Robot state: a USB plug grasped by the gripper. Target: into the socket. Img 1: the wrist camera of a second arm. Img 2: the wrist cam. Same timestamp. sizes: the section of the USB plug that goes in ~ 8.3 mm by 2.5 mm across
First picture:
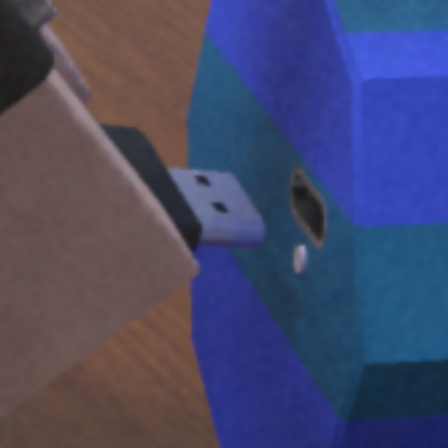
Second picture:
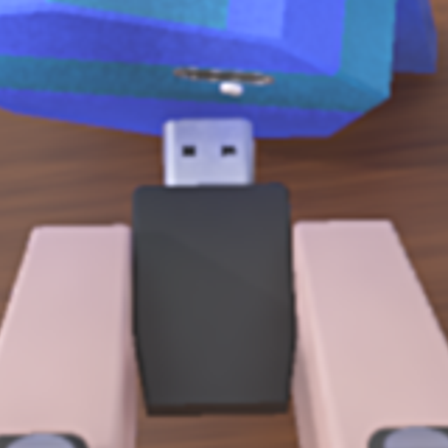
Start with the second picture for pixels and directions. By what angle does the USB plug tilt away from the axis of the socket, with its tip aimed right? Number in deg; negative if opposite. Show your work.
Tip at [207, 123]
20 mm back along its center line: [214, 334]
If it were straight, that would be at [183, 342]
The difference has a component of 30.2 px right
At about 11.32 px/mm, that's 30.2 / 11.32 = 2.7 mm
Its rear end leans asin(2.7 / 20) = 8° that way, so its tip points left
Final answer: -8

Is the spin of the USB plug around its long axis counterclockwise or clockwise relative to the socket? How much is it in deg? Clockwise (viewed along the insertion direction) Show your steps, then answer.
Across its tip, its midline runs from [164, 124] to [251, 122]
Matched to the socket, that would run from [165, 128] to [250, 119]
So it's rolled about 12° clockwise
Final answer: 12° clockwise

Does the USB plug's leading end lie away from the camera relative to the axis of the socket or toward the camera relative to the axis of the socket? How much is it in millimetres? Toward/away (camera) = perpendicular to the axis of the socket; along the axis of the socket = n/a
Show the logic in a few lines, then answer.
The second picture: tip at [207, 123], socket at [223, 76]
The first picture: tip at [244, 211], socket at [308, 207]
Let g be the gap along the axis, d the offset away from the second picture's camera, and s the offset to the right in the second picture
s ≈ -1.0 mm
In the second picture it looks 4.6 mm out along the axis: 0.97 g + 0.23 d = 4.6
In the first picture it looks 0.0 mm across the axis (down is positive): 0.82 d + 0.57 s = 0.0
Solving: g = 4.6 mm, d = 0.7 mm
Final answer: 0.7 mm away

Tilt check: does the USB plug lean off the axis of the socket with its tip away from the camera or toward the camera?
Away

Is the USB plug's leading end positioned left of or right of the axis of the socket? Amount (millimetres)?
1.0 mm left
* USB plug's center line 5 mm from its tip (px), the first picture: [186, 206]
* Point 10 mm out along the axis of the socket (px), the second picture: [212, 180]
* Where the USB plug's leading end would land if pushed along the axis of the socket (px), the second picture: [213, 76]
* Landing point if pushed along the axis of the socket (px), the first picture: [303, 208]
